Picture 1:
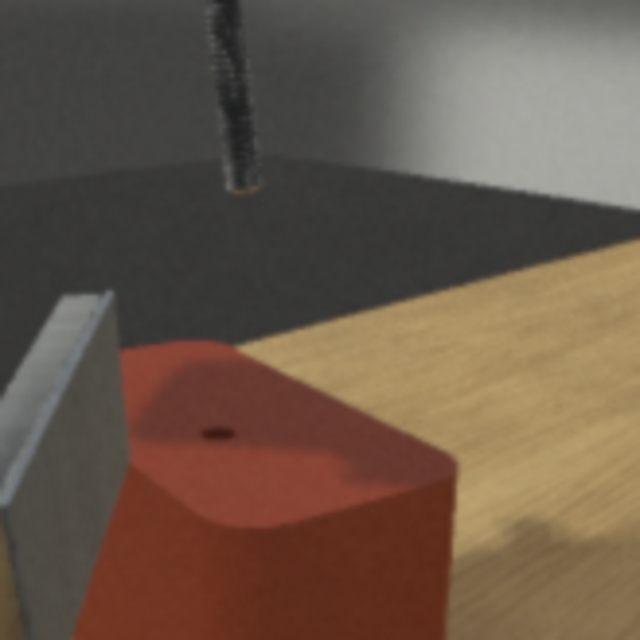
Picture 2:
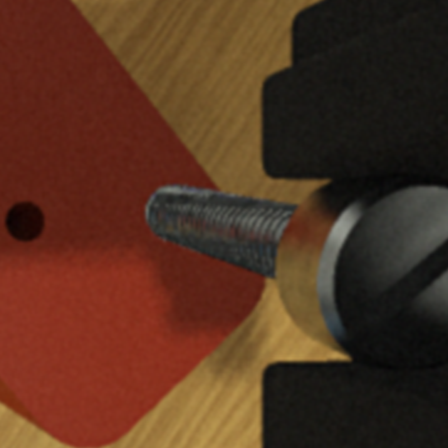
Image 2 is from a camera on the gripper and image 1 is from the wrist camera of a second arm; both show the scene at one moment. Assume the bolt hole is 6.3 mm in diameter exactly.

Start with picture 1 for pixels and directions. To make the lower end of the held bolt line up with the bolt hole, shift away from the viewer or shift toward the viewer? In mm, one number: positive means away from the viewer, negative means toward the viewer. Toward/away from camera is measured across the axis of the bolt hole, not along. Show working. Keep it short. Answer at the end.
Picture 1: leading end at (245,187), bolt hole at (218,434)
Picture 2: leading end at (171,212), bolt hole at (25,221)
Let g be the gap along the axis, d the offset away from picture 1's camera, and s the offset to the right in picture 1
s ≈ 4.4 mm
In picture 1 it looks 38.8 mm out along the axis: 0.93 g + 0.36 d = 38.8
In picture 2 it looks 2.3 mm across the axis (down is positive): -1.0 d + 0.03 s = 2.3
Solving: g = 42.6 mm, d = -2.2 mm
Answer: 2.2
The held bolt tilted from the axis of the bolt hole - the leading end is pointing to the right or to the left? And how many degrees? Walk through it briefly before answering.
Leading end at (245,187)
20 mm back along its center line: (230,64)
If it were straight, that would be at (247,61)
The difference has a component of 17.0 px to the left
At about 6.51 px/mm, that's 17.0 / 6.51 = 2.6 mm
Its back end leans asin(2.6 / 20) = 7° that way, so its leading end points to the right
Answer: 7° right
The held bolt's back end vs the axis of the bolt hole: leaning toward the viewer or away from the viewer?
toward
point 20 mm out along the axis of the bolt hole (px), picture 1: (217,320)
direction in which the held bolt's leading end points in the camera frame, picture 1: [0.09, 0.90, 0.43]
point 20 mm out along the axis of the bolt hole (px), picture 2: (64,213)
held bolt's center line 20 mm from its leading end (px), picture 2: (248,232)
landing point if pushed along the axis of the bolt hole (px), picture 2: (54,230)
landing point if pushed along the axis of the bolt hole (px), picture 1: (244,438)
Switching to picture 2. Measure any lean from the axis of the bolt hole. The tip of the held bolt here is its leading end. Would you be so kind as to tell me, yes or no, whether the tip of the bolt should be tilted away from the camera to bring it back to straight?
No
